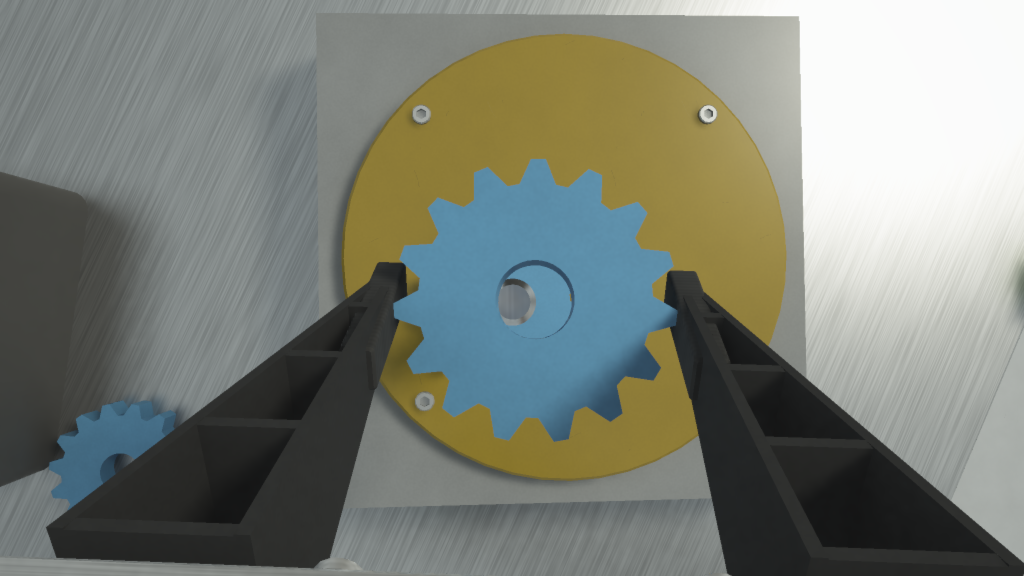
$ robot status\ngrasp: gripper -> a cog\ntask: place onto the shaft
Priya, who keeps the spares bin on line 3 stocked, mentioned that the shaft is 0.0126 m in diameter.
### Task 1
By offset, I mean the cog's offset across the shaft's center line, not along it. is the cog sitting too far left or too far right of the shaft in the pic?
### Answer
too far right
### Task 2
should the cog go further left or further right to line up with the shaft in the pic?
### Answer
further left
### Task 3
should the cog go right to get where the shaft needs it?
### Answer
no
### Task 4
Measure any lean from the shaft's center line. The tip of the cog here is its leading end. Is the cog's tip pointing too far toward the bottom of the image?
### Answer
Yes
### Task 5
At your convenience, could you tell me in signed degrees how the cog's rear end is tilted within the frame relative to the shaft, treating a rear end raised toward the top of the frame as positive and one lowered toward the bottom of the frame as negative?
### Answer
+2°
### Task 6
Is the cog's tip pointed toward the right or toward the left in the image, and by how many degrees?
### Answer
Toward the right, 5°
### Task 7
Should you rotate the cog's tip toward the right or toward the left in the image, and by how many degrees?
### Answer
Toward the left, 5°
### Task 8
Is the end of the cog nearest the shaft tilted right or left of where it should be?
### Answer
right
